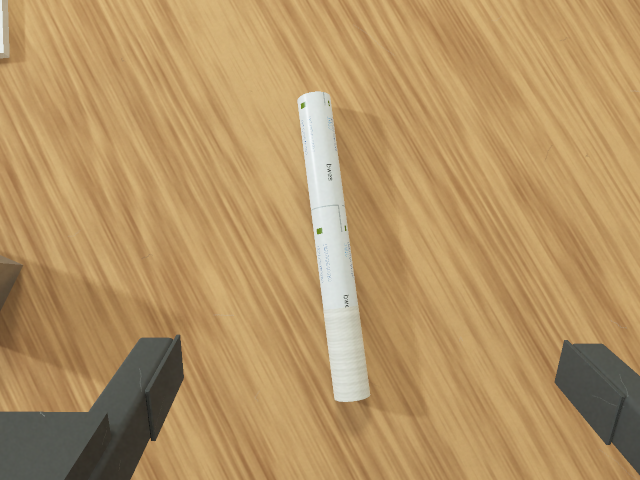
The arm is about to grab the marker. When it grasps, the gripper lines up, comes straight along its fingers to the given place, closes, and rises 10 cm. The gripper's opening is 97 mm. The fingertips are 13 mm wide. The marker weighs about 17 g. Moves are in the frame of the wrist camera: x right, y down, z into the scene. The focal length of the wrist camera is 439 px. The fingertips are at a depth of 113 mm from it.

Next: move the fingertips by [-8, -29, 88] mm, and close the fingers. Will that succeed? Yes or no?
Yes

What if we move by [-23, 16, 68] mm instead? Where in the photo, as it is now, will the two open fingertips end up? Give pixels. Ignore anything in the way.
[177, 352] and [413, 355]

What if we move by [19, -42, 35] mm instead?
[272, 202] and [559, 208]

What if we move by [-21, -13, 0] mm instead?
[99, 303] and [476, 309]

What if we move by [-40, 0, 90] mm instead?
[157, 304] and [367, 307]

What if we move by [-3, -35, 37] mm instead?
[208, 224] and [491, 230]

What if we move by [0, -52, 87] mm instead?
[242, 191] and [455, 196]
